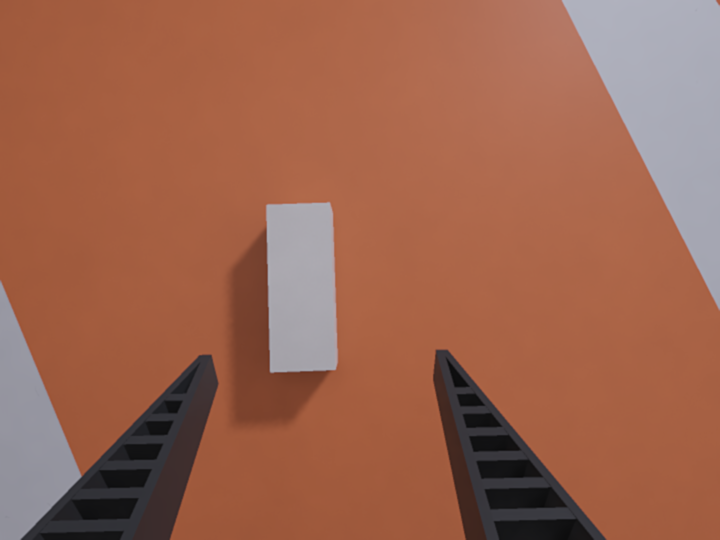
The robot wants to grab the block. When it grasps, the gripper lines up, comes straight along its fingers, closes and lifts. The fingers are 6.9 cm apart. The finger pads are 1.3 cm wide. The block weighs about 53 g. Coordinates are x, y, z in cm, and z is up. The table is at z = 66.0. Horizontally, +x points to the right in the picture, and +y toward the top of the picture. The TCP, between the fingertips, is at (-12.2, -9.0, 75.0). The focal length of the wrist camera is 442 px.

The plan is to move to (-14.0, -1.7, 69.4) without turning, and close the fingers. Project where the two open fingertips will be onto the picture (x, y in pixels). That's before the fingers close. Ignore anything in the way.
(218, 184) and (371, 181)

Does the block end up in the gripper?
No
